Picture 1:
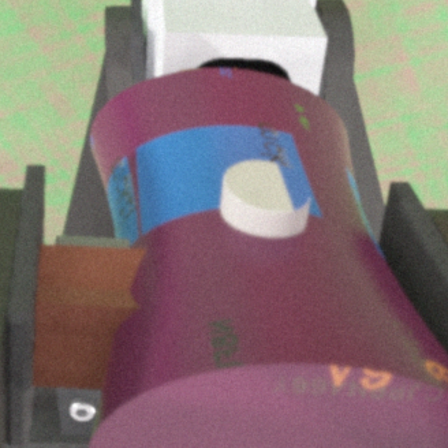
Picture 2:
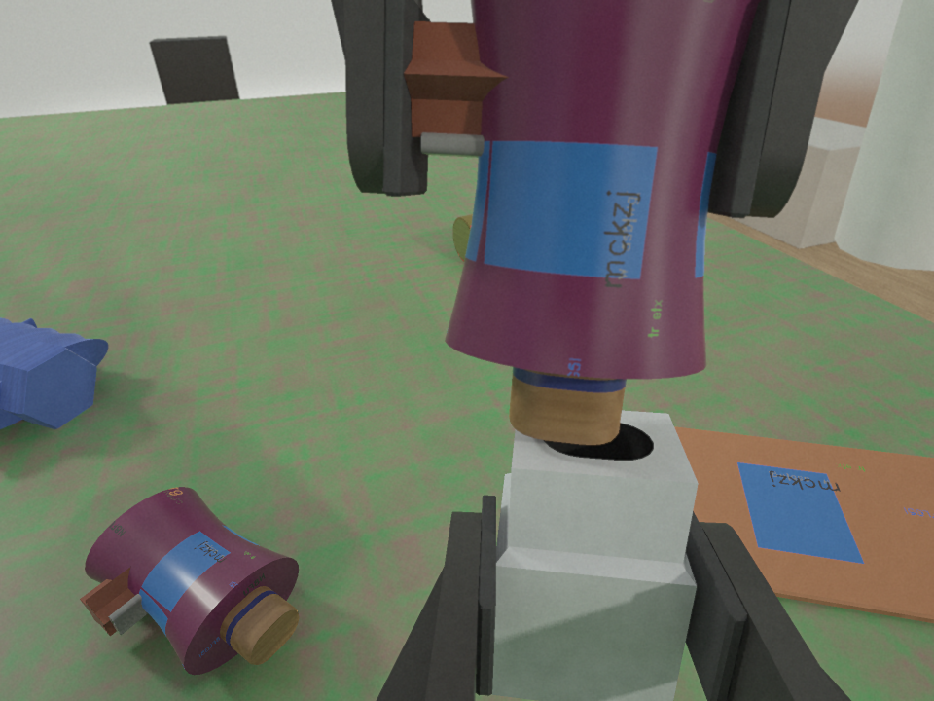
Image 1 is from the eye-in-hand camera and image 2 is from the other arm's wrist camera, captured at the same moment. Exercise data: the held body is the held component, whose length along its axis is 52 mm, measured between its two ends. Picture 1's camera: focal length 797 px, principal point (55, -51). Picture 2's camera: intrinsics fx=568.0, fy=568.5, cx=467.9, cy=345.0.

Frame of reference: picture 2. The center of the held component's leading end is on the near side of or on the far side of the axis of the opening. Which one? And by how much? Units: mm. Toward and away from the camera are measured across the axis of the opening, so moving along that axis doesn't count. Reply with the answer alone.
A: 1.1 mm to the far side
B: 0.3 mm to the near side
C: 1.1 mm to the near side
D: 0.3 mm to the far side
C
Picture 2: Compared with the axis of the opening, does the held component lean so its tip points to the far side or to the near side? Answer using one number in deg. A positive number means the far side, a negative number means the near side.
-5
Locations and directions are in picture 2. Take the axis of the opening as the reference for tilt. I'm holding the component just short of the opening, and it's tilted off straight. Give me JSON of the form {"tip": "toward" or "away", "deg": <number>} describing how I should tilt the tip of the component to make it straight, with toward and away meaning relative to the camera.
{"tip": "away", "deg": 5}
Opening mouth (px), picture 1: (239, 88)
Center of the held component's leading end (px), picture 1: (206, 98)
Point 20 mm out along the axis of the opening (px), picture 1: (262, 191)
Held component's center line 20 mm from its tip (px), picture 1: (230, 192)
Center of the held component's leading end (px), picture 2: (562, 426)
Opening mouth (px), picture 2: (597, 438)
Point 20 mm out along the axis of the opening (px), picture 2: (613, 285)
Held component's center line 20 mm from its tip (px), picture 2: (580, 268)
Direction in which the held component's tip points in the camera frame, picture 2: [-0.05, 0.96, 0.28]
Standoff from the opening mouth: 1.7 mm
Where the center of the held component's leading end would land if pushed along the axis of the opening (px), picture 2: (561, 438)
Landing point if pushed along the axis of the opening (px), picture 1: (205, 91)
